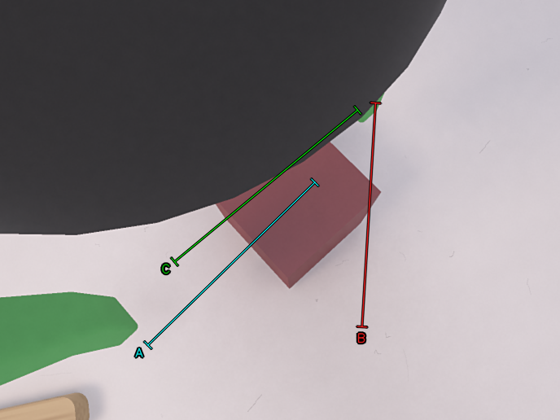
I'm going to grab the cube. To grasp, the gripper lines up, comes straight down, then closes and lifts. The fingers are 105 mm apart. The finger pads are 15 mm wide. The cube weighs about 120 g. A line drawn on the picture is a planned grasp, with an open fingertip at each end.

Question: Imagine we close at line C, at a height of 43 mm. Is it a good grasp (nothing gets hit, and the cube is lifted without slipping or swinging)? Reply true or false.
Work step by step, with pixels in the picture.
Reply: Open fingertips: [174, 261] and [357, 110]
Way in: clear.
The fingers overlap it by 9 mm from their tips.
Width at the pads: 51 mm
Once gripped, the pads press on it head-on.
Weight: about 120 g
Center of mass: [292, 206], 11 mm horizontally from the middle of where it's gripped
The pads can hold that.
Answer: true
